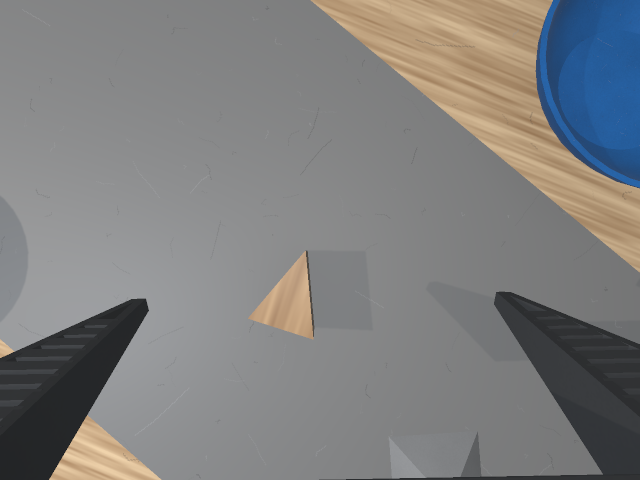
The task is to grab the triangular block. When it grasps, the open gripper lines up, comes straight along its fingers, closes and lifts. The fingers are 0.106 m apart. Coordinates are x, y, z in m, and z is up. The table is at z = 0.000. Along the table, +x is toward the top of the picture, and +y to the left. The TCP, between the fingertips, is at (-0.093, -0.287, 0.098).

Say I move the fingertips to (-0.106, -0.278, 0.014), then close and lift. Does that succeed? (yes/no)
yes

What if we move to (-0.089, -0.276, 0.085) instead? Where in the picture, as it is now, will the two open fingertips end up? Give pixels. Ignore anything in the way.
(131, 286) and (442, 280)

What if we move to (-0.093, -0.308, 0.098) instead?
(215, 304) and (562, 297)
